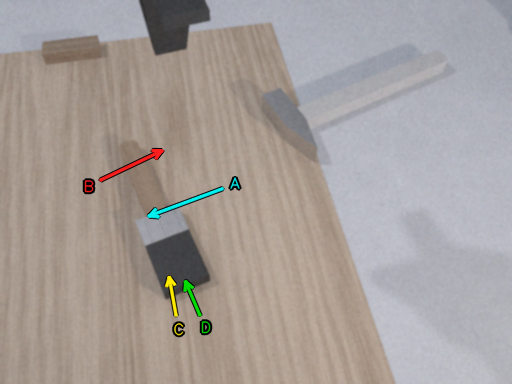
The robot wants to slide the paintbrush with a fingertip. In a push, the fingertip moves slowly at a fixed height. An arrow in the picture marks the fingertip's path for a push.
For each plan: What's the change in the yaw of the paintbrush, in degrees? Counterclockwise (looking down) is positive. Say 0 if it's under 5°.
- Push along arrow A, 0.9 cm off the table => 7
